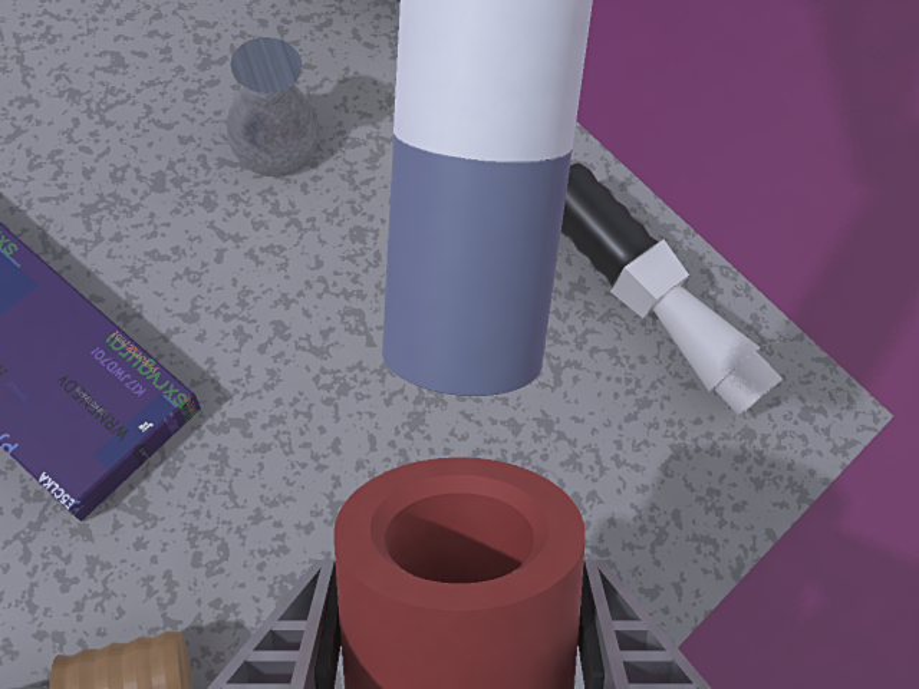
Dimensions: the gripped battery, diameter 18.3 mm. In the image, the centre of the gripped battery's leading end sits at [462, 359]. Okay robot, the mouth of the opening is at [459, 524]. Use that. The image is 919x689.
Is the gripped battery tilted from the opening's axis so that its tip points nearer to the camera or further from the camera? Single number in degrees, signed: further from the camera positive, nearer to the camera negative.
0

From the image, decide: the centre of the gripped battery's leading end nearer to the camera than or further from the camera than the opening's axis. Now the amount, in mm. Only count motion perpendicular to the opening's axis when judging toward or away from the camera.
0.0 mm

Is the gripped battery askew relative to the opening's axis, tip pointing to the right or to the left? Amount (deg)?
5° left

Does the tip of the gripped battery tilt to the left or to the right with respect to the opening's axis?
Left

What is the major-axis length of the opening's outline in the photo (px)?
150

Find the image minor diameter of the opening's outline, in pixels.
91

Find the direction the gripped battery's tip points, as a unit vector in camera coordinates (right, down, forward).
[-0.08, 0.90, 0.44]

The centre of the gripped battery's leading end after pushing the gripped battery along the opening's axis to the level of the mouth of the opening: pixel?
[461, 524]

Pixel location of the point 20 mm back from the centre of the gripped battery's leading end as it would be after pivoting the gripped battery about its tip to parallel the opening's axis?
[462, 188]
